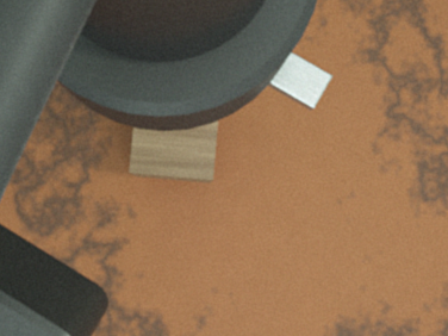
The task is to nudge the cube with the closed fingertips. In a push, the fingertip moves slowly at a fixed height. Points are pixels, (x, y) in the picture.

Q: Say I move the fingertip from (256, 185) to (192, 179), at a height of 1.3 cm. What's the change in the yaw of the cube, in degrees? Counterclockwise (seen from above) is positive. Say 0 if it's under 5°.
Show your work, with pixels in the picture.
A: In the picture, it goes mostly left.
The center of mass is at (175, 139).
The push's line passes below the center of mass.
Pushing left, below the center of mass, turns it clockwise.
Answer: -30
